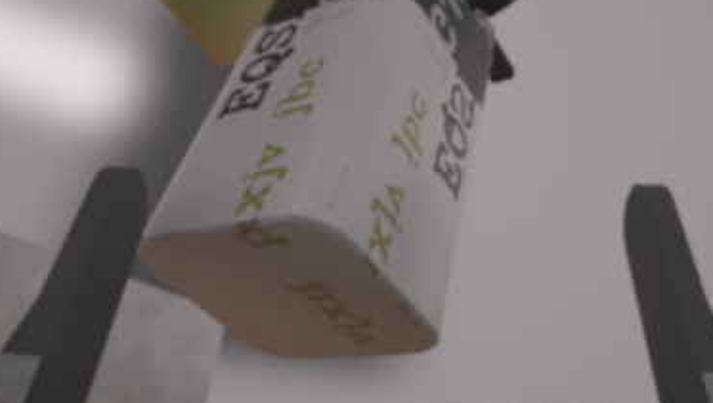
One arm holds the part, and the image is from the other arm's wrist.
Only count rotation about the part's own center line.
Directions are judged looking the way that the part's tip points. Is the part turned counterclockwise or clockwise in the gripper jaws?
counterclockwise
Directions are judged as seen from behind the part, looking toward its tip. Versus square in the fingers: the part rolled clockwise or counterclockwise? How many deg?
counterclockwise, 3 deg
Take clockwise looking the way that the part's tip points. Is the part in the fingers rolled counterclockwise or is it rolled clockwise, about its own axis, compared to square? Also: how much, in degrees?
counterclockwise, 3 deg
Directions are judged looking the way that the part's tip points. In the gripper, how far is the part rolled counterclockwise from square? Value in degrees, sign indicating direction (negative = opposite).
3
